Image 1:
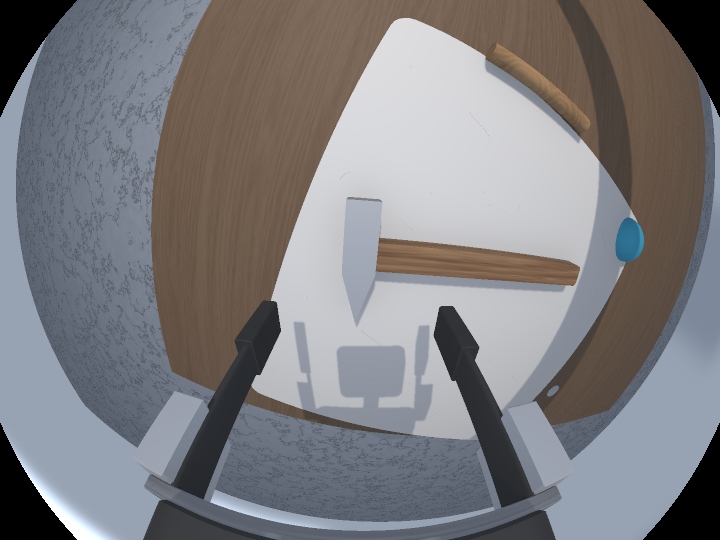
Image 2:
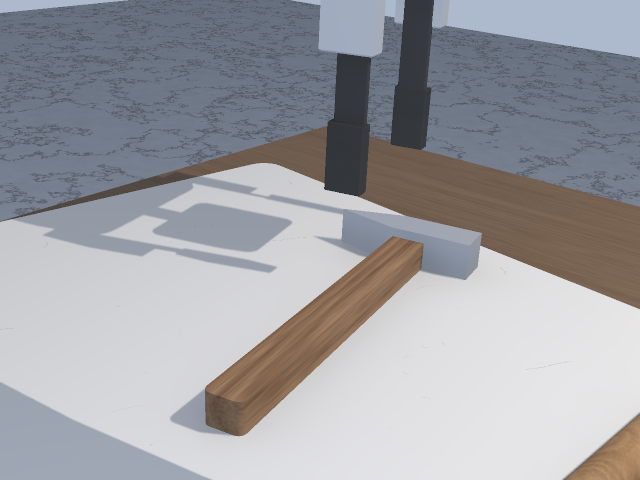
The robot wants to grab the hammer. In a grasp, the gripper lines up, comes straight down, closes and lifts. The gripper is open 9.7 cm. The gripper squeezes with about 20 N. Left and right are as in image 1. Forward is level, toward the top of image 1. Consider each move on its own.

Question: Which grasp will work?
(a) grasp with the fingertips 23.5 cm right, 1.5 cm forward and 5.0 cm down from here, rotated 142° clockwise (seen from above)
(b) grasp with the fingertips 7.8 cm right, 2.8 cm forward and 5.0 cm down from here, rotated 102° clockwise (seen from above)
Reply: (b)

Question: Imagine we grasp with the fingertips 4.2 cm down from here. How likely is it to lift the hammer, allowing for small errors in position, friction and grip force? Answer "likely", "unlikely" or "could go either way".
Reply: likely

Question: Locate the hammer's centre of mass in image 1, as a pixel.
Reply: [381, 251]
